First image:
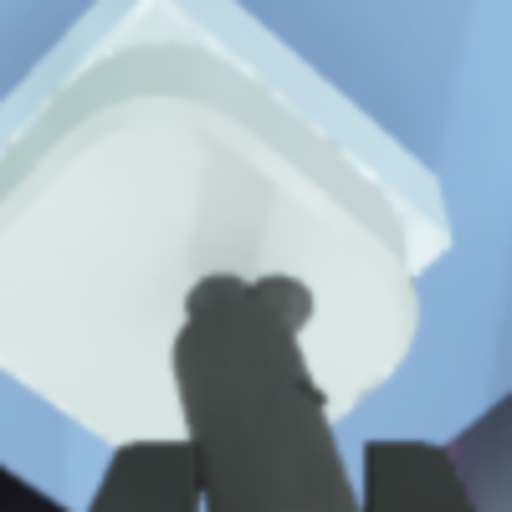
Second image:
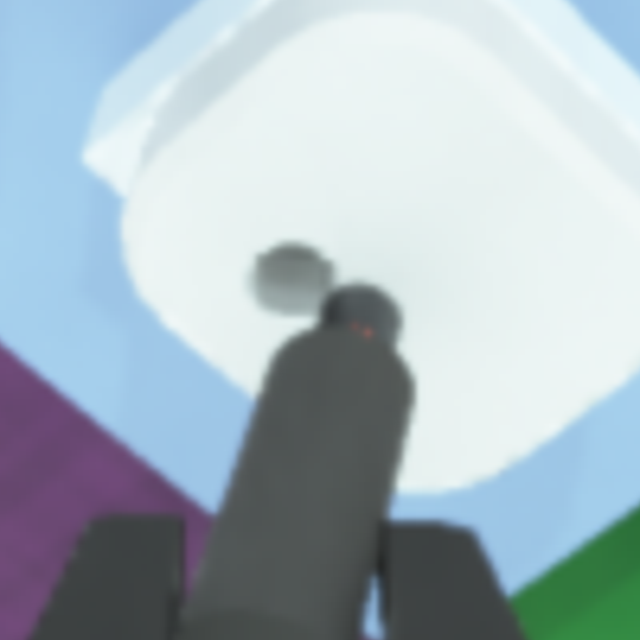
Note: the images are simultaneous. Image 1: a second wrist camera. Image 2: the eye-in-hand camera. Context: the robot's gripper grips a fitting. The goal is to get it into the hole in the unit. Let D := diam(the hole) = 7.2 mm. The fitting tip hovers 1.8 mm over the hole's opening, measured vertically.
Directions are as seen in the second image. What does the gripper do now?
Swing the fitting's tail end 8° to the right and 4° nearer to the camera, pivoting on its tip. Move the fitting 0.6 cm to the left and 0.2 cm nearer to the camera. Then slide it straight in.
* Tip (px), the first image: (219, 302)
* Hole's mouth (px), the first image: (277, 306)
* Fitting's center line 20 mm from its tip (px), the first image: (252, 411)
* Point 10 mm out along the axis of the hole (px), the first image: (281, 363)
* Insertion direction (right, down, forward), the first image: [-0.05, -0.59, 0.81]
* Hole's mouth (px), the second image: (293, 282)
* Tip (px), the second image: (361, 315)
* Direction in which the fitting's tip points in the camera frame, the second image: [0.11, -0.42, 0.90]
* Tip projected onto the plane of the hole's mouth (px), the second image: (362, 304)
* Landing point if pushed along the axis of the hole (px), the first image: (219, 292)
